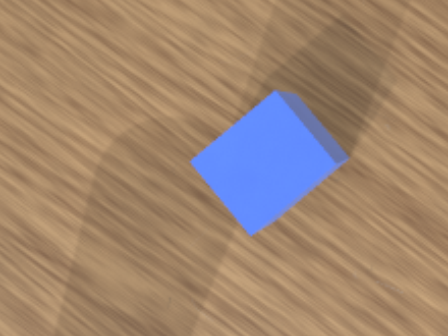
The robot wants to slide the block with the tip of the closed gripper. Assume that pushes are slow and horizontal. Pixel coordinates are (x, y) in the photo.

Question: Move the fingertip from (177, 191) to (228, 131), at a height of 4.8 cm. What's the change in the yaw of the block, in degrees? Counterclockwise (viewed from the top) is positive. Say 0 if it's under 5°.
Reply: -41
